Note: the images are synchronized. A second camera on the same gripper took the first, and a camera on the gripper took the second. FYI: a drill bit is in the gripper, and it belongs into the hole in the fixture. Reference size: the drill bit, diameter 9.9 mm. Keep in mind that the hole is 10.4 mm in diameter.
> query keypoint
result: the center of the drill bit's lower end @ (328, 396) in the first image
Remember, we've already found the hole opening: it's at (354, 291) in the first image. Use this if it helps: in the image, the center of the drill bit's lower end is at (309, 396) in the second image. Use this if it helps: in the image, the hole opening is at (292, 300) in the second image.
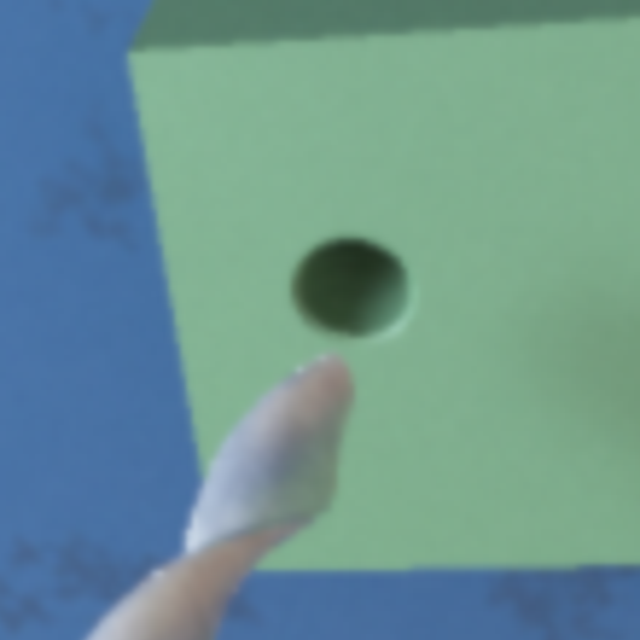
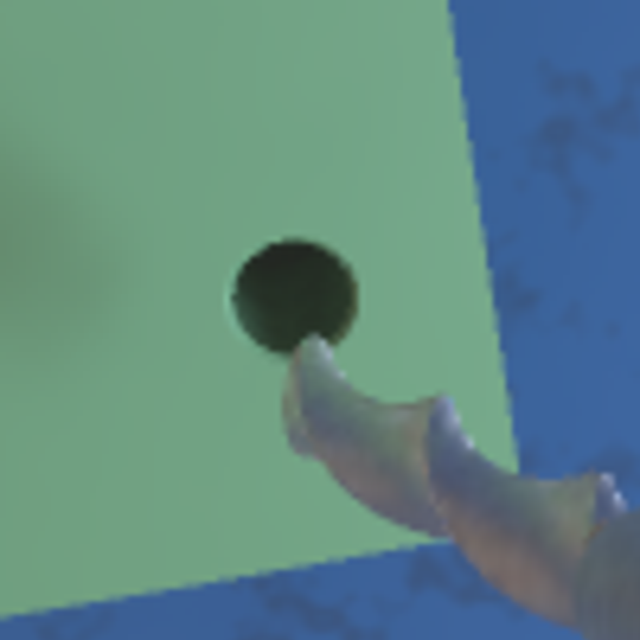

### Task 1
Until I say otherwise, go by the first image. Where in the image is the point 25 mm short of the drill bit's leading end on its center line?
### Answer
(198, 594)

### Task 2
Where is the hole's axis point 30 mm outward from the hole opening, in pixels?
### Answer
(312, 480)

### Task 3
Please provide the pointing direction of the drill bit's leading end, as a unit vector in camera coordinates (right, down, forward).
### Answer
[0.42, -0.60, 0.68]

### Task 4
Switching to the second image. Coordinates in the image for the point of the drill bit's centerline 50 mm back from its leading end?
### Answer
(595, 557)

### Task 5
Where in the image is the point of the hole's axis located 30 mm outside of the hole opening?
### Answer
(319, 426)

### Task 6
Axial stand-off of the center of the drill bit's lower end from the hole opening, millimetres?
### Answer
20 mm

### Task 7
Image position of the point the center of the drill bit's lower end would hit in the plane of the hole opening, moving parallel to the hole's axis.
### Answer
(292, 315)

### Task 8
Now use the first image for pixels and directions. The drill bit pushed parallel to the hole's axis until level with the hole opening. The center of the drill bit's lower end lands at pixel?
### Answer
(354, 278)

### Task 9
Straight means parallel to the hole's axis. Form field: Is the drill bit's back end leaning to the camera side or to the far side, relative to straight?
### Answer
The back end leans 10° to the far side.

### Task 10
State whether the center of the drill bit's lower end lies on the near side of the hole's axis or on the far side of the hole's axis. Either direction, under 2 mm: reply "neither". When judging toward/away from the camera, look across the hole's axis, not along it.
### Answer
neither

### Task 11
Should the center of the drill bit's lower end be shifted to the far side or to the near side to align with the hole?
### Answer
far side

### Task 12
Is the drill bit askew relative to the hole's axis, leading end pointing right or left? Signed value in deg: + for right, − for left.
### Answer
15

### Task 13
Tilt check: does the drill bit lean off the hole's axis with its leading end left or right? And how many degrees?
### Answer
right, 15 degrees
